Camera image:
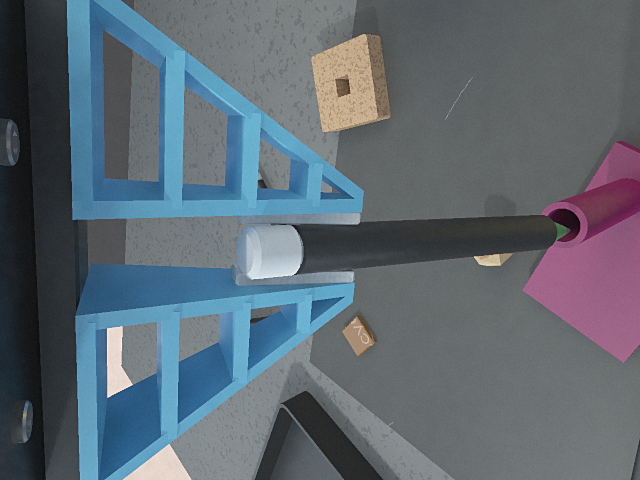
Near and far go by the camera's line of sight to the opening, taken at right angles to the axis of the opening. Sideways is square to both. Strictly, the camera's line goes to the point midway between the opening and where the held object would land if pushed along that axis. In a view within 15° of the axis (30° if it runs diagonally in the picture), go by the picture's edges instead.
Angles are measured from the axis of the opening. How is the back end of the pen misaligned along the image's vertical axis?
Tilted up
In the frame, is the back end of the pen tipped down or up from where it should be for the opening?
up
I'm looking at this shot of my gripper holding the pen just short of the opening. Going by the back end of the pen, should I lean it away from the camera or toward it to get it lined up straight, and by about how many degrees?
Toward the camera, 5.0°
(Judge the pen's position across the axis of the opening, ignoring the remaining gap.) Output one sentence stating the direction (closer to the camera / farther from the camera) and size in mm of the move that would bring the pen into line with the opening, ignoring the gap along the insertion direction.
Move it 1.9 mm farther from the camera.
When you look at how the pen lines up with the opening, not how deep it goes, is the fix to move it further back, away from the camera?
Yes
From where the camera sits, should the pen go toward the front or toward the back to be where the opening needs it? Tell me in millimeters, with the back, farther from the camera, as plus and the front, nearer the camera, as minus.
+1.9 mm
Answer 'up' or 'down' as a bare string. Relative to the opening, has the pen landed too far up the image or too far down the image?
down
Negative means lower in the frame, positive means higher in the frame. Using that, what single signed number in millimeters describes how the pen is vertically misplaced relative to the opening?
-1.9 mm
